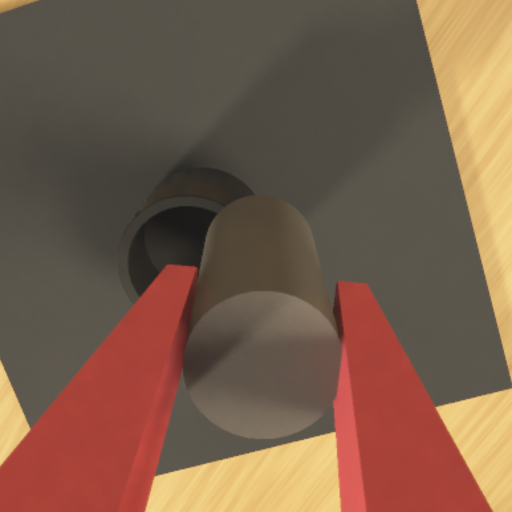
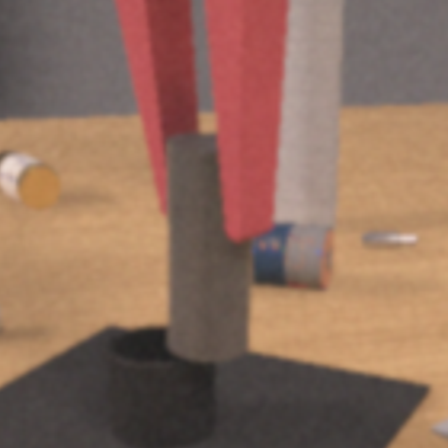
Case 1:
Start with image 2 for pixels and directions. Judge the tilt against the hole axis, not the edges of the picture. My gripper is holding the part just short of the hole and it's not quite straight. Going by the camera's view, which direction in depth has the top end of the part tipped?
Toward the camera
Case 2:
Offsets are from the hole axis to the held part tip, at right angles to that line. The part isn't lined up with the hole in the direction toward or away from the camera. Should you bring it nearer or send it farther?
Farther
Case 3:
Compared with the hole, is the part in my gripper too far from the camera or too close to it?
It's too close to the camera.
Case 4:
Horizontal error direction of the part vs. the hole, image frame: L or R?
R
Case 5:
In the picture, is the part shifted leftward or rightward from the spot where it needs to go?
It's shifted rightward.
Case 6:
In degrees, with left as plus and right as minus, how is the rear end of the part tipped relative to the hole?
-3°
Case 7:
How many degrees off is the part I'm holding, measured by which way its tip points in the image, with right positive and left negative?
-3°
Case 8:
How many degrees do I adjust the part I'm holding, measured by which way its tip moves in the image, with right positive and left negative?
3°
